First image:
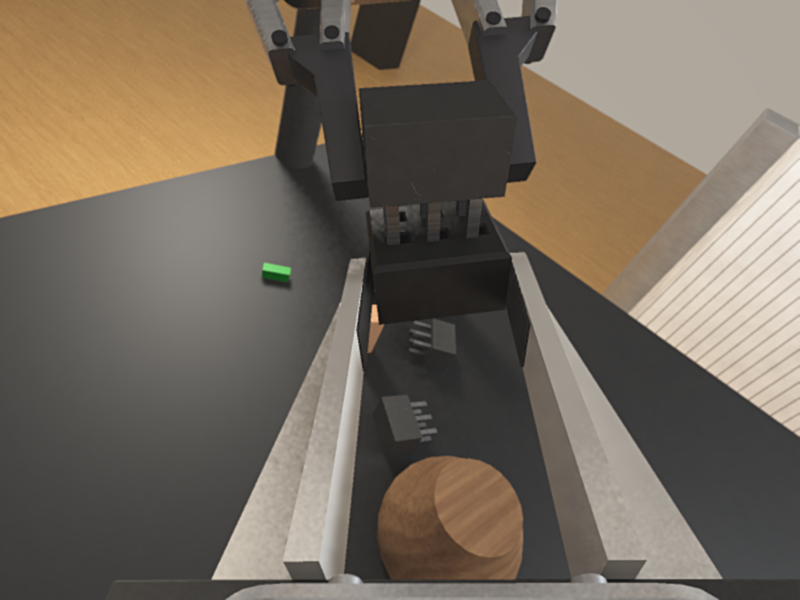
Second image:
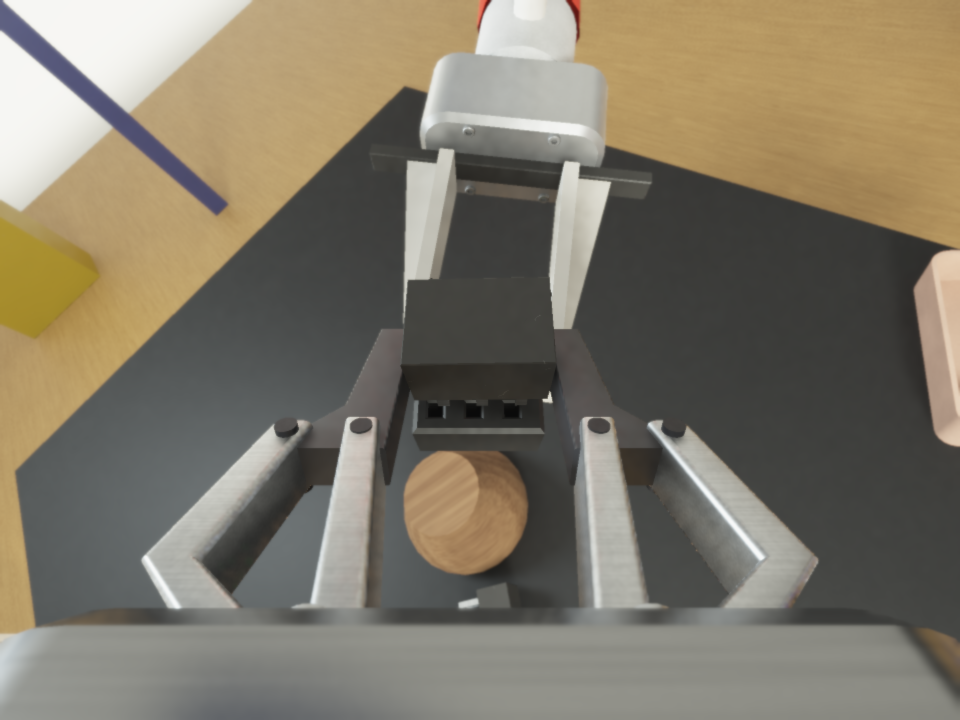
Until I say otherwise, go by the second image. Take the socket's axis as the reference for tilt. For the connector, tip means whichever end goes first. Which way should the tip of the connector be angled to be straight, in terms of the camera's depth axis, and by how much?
Away from the camera, 2°

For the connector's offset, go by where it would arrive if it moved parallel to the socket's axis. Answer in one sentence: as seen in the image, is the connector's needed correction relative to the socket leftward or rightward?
Its needed correction is leftward.

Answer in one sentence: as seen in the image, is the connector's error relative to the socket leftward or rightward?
Its error is rightward.

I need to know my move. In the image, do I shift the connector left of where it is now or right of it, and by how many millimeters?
Left of it, 3 mm

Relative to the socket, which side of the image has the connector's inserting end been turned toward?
Right

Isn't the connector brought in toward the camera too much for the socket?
No
